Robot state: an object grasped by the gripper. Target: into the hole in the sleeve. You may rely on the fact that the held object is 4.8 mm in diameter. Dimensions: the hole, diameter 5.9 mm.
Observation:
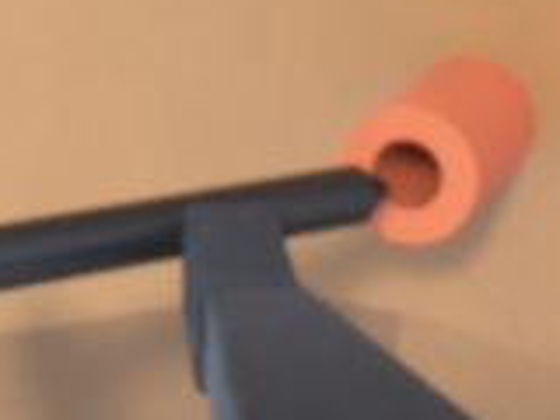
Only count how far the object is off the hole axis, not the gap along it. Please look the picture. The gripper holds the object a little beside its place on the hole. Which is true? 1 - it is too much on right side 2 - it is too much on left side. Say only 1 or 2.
2

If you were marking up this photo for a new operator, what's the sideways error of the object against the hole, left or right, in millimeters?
Left, 1.0 mm

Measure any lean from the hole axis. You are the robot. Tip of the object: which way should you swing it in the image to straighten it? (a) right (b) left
b

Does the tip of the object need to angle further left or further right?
Further left

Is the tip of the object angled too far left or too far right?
Too far right

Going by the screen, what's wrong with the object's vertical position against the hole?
It's low
